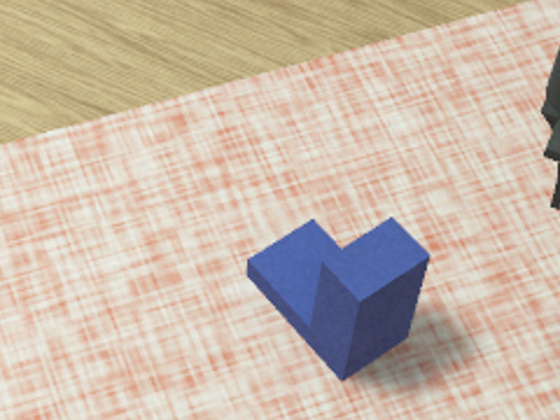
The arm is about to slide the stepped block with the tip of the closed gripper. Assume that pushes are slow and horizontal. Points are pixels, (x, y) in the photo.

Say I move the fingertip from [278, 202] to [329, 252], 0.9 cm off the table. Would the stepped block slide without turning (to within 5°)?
No
